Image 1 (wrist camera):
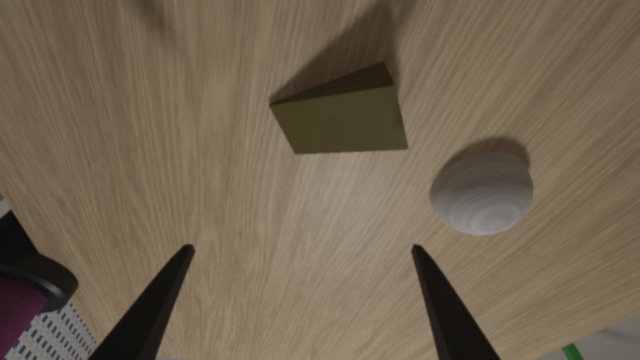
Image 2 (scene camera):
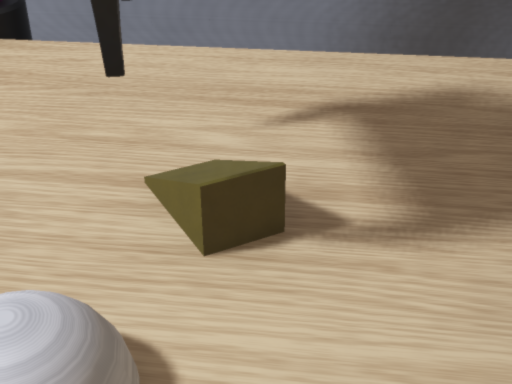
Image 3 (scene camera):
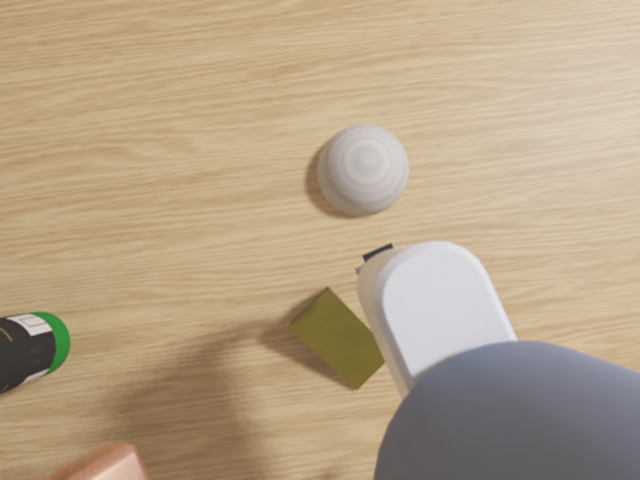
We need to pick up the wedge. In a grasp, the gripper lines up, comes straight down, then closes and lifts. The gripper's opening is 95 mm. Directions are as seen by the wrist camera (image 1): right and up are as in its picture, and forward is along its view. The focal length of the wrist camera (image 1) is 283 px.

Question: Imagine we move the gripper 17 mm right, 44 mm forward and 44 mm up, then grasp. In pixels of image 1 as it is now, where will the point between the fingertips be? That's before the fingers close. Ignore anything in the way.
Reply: (335, 154)

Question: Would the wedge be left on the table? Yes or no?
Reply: Yes

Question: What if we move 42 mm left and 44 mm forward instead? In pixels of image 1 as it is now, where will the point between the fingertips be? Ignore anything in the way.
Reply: (235, 229)

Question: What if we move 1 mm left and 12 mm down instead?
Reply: (300, 275)

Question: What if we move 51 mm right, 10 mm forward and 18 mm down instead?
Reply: (413, 279)

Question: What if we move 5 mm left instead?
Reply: (291, 247)
